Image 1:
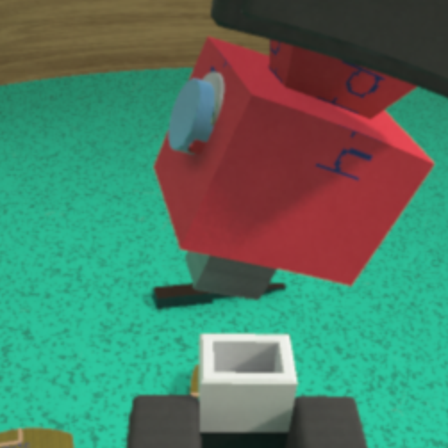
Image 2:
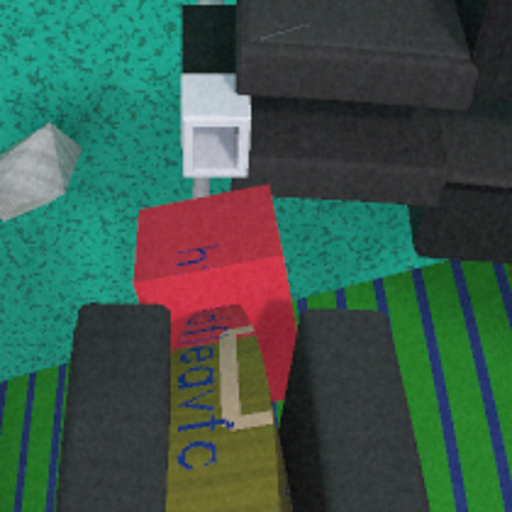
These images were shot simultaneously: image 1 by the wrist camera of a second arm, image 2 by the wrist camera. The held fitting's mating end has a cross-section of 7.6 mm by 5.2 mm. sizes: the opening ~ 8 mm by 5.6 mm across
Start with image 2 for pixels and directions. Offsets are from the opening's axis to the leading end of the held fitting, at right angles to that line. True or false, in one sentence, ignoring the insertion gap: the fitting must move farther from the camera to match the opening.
False, it must not move farther from the camera.
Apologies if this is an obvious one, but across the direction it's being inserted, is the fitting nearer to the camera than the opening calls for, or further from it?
further
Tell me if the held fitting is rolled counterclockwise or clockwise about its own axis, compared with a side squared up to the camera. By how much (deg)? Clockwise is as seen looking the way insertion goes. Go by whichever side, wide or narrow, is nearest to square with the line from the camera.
counterclockwise, 8 degrees
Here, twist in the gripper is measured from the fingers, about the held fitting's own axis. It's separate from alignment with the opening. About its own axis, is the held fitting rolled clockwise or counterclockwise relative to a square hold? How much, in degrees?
counterclockwise, 15 degrees
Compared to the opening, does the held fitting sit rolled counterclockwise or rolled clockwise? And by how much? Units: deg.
counterclockwise, 12 degrees
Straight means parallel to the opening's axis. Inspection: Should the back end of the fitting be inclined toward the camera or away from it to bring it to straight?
The back end should be inclined 21° away from the camera.
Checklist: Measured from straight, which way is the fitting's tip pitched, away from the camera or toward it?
The tip is pitched 21° away from the camera.
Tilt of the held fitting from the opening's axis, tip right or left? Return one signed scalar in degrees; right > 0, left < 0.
-1
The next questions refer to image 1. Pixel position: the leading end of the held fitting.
[221, 280]
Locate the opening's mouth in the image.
[246, 355]
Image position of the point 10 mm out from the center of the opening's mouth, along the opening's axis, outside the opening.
[252, 287]
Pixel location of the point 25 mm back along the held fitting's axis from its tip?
[331, 74]
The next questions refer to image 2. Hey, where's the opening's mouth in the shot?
[215, 149]
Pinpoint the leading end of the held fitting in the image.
[217, 230]
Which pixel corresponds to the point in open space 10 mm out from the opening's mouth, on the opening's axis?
[217, 207]
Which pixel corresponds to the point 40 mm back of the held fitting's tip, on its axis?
[233, 460]
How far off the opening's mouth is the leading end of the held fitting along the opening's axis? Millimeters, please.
10.9 mm
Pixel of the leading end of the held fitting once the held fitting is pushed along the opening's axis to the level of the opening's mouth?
[215, 167]
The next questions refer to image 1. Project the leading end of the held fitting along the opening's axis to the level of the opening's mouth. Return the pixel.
[217, 355]
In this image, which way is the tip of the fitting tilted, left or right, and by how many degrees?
Left, 21 degrees
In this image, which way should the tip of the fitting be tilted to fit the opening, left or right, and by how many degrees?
Right, 21 degrees
